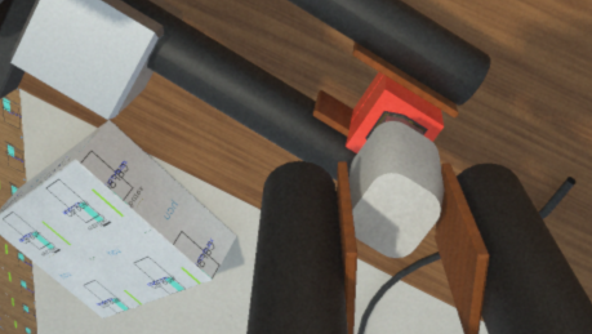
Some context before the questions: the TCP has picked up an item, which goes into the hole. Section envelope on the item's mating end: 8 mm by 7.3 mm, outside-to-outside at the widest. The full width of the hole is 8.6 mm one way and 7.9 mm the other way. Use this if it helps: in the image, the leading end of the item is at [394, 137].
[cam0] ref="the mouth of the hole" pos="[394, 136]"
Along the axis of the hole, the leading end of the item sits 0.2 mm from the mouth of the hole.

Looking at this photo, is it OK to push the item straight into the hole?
Yes. It's lined up and straight, so guide it straight in.

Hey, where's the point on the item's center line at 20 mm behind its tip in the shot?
[394, 182]

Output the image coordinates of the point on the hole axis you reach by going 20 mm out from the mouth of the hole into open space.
[392, 180]

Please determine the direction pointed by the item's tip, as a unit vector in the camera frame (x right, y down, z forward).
[0.14, -0.30, 0.95]

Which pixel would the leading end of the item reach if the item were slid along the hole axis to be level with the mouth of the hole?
[394, 136]

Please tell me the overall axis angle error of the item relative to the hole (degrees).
0.6
